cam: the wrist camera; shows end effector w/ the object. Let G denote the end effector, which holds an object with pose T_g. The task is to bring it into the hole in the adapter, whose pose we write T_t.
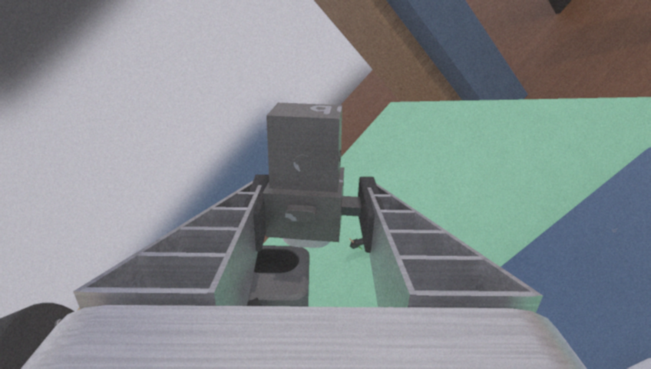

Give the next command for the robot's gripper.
Turn the object 6° counterclockwise, as seen from its back end. Move the object 17 mm left and 1 mm towards the camera. Then slide it straight in.

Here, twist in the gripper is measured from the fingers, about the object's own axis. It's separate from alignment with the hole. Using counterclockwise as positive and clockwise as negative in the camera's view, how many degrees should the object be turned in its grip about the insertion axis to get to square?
+6°

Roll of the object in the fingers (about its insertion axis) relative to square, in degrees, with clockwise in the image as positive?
6°

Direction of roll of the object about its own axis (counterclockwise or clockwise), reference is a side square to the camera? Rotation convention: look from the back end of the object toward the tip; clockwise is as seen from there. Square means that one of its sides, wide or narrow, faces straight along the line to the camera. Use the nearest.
clockwise

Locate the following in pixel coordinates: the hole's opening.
(271, 260)

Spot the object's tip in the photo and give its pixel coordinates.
(307, 237)

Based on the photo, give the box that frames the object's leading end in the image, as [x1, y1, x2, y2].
[283, 227, 331, 248]

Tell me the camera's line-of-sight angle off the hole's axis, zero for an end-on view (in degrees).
52°

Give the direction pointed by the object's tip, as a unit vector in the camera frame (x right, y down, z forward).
[-0.02, 0.89, 0.45]

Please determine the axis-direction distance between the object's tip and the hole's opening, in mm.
12 mm

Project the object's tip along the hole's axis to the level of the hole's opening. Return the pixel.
(307, 257)
